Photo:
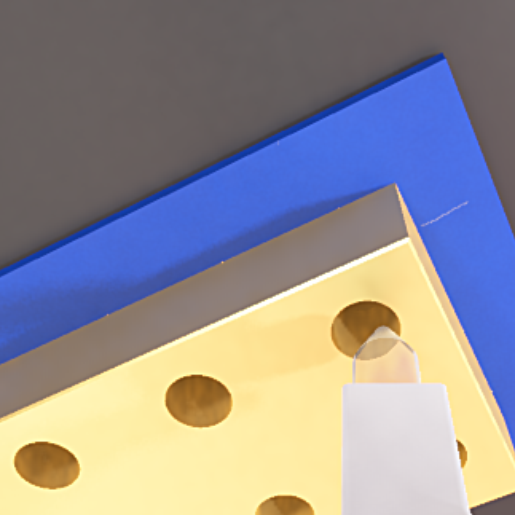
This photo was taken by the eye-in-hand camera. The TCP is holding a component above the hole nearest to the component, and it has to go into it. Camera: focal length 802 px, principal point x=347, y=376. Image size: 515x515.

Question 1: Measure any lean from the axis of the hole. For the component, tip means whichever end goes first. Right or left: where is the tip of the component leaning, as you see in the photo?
right

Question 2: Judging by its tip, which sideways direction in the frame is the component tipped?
Right

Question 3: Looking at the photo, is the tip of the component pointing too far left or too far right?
It's pointing too far right.

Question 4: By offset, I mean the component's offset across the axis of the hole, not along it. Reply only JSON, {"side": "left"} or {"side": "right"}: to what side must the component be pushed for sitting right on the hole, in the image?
{"side": "left"}

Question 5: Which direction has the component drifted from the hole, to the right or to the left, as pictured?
It has drifted to the right.

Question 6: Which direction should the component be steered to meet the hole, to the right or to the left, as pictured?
It should be steered to the left.

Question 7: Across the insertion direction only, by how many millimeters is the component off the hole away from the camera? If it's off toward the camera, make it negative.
-1 mm

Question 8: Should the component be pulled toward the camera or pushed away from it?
pushed

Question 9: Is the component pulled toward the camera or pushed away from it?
pulled
